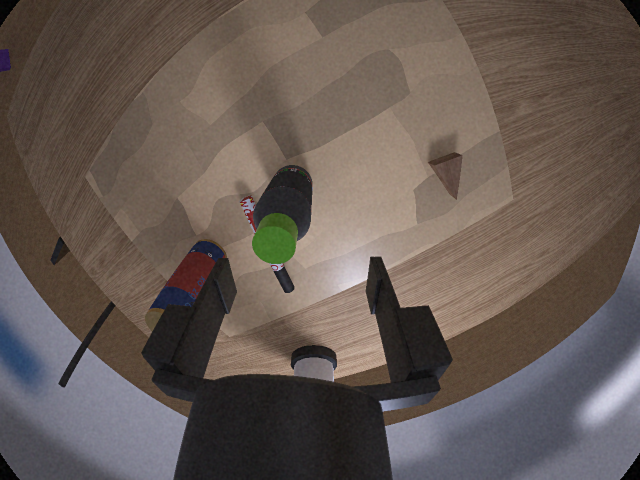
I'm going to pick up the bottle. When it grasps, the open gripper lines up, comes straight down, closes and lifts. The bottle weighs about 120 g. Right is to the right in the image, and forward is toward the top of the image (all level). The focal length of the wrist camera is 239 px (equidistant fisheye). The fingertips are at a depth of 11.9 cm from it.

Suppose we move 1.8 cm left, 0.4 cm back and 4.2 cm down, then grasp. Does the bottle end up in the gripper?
Yes

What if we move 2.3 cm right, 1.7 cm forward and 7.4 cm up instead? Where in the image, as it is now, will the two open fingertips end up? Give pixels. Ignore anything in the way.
(232, 404) and (489, 380)

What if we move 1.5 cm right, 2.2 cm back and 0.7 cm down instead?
(268, 296) and (385, 294)

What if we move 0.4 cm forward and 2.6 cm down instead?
(243, 243) and (360, 242)

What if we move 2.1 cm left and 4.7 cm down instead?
(225, 232) and (324, 231)

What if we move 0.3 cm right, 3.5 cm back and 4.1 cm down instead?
(262, 278) and (357, 277)

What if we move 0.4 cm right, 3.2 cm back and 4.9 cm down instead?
(264, 268) and (357, 267)

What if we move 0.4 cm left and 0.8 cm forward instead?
(223, 262) and (361, 261)

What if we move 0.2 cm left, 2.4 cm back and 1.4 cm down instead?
(243, 291) and (355, 291)
